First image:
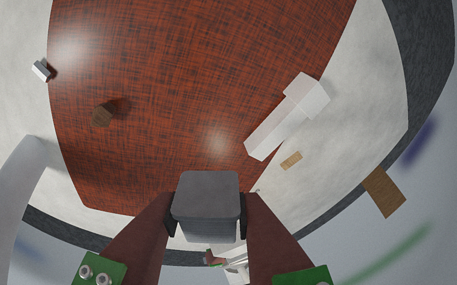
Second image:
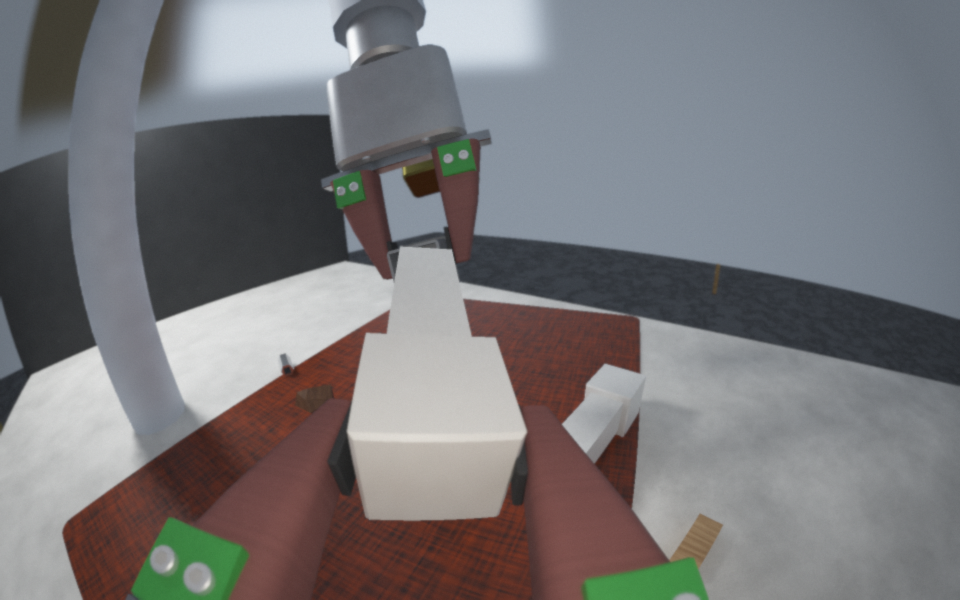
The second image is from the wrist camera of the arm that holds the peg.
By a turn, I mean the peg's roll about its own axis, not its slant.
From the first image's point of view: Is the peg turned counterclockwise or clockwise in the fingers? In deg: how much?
Counterclockwise, 7°
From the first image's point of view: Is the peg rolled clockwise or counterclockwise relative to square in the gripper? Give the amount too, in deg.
Counterclockwise, 7°
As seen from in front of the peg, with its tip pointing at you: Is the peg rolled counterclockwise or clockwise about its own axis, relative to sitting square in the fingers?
Counterclockwise
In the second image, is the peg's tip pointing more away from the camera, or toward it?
Away
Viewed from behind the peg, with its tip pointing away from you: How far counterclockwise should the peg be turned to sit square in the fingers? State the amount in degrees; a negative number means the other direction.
7
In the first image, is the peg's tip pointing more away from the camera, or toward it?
Toward
